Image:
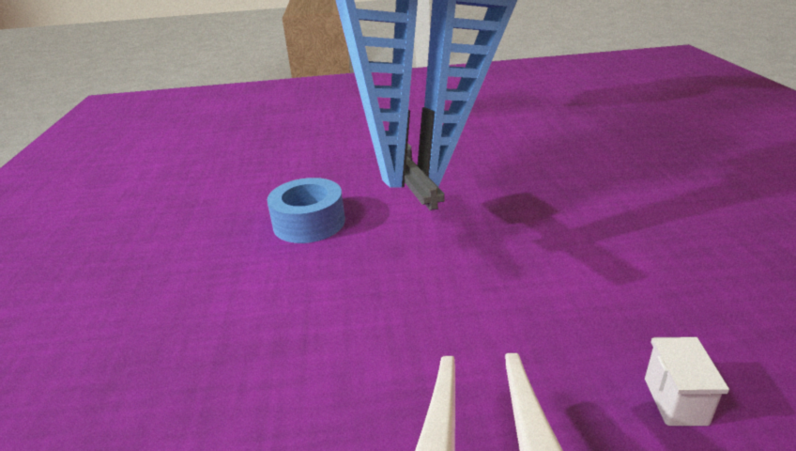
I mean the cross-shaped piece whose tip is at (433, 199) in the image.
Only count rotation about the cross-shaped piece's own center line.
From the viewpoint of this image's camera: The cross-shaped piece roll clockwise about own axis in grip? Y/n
no

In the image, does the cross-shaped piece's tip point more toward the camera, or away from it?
toward
